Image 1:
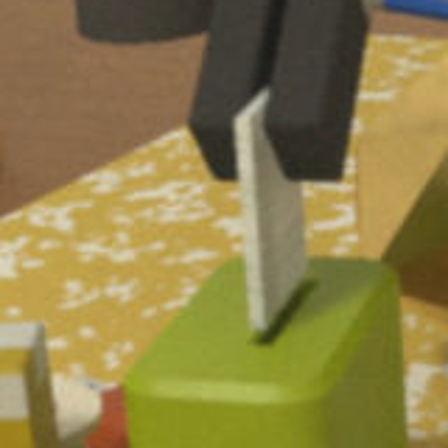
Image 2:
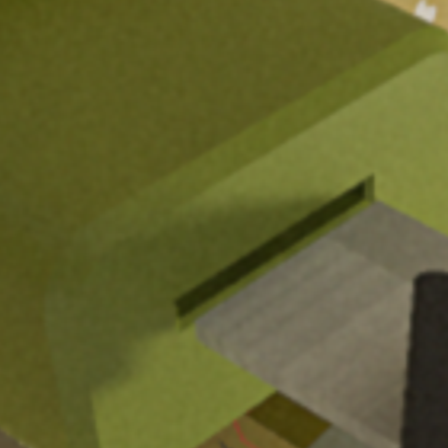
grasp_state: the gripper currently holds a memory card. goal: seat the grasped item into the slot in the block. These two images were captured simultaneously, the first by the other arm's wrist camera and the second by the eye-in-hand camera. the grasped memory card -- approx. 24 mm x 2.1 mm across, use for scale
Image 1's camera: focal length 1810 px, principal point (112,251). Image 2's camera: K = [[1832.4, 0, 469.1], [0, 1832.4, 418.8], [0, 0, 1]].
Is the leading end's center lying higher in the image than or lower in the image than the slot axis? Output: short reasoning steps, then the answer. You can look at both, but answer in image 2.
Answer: Leading end at (289,266), slot at (280,250)
Gap along the axis ≈ 1.7 mm
Pushed straight in, it lands at (276,259)
Its miss has a component of 9.5 px down in the image
Scale that way ≈ 10.77 px/mm
Offset = 9.5 / 10.77 = 0.9 mm
So: Lower
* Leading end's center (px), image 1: (280,299)
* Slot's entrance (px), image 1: (285,311)
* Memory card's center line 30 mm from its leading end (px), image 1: (267,107)
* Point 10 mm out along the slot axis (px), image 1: (280,249)
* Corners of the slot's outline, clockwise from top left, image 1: (299,281), (314,281), (269,343), (253,342)
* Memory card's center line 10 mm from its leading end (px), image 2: (368,311)
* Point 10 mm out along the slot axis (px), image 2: (358,295)
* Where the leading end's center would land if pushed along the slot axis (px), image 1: (281,309)
